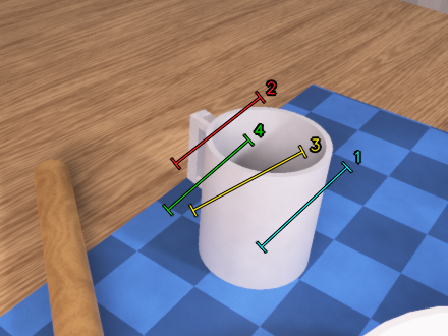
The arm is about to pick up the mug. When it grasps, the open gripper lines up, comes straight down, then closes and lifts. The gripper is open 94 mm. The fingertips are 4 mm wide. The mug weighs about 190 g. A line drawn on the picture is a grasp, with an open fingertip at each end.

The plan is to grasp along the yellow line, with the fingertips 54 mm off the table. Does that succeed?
Yes
